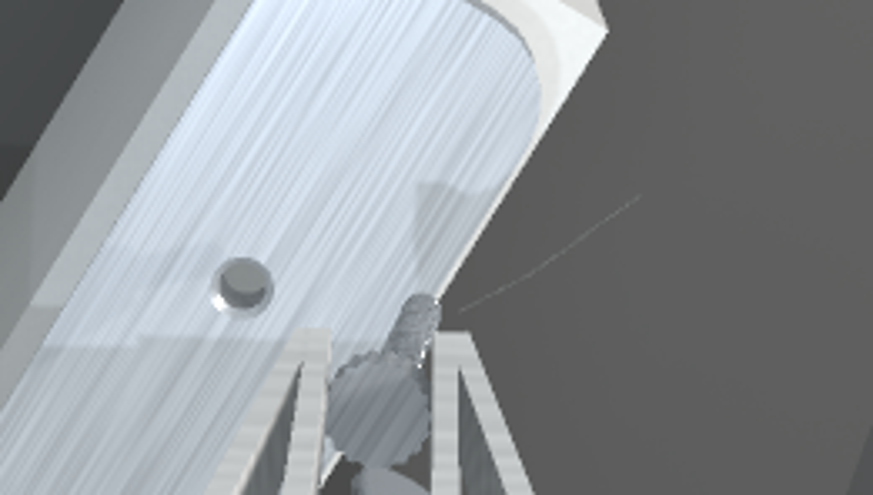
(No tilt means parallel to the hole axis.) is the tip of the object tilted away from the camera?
no

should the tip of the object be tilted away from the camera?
yes

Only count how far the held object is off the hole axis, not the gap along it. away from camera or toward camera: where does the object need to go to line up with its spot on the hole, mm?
away from camera, 9.4 mm

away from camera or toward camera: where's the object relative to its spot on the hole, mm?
toward camera, 9.4 mm

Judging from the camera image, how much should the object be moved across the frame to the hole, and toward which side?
14.4 mm toward the left

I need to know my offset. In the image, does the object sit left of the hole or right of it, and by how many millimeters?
Right of it, 14.4 mm

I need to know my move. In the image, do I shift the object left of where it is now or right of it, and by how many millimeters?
Left of it, 14.4 mm

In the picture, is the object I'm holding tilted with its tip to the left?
No

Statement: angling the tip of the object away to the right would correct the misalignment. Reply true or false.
false
